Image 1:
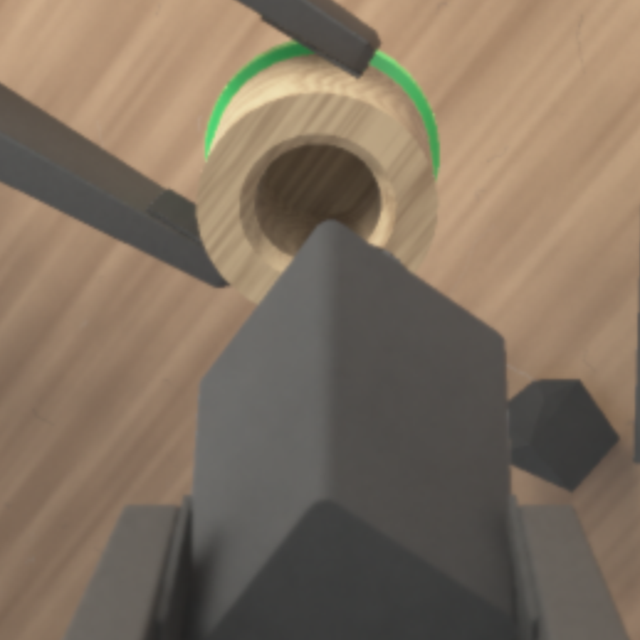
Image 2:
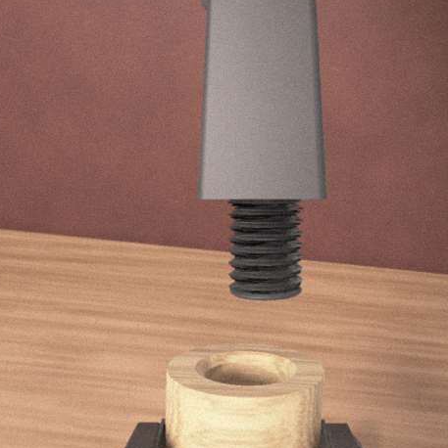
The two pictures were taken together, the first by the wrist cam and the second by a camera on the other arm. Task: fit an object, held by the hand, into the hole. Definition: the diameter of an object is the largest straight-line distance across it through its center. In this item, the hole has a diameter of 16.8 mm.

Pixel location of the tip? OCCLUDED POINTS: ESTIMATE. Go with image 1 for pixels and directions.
[353, 300]
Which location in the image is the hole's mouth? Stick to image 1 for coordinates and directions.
[317, 208]
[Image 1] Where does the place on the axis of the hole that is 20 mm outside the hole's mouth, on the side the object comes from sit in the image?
[312, 265]
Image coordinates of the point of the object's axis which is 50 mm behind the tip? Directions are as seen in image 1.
[350, 498]
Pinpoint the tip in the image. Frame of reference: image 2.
[265, 292]
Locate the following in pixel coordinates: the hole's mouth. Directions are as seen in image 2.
[246, 366]
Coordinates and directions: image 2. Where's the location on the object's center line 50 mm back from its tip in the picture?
[264, 49]
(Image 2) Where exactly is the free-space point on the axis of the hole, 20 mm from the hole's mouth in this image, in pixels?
[250, 269]
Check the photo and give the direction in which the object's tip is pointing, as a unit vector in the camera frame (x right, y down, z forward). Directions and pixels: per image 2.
[0.00, 0.99, 0.14]
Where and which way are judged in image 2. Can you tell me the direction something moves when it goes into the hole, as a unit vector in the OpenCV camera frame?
[-0.04, 0.99, 0.11]
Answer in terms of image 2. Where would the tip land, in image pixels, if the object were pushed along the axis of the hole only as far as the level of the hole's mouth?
[263, 355]
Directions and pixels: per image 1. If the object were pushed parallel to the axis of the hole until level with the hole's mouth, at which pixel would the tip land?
[354, 258]
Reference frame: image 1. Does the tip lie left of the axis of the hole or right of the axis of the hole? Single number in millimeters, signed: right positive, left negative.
5
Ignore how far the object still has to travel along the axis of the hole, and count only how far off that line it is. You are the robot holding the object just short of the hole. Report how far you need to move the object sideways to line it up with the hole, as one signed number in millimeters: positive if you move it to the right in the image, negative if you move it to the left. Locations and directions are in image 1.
-5 mm
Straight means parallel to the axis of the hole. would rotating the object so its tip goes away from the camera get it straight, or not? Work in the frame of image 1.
no
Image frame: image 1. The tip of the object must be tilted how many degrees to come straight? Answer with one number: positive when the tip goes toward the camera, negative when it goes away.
+3°
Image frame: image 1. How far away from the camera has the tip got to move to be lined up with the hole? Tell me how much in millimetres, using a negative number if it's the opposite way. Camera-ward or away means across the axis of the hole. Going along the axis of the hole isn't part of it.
-7
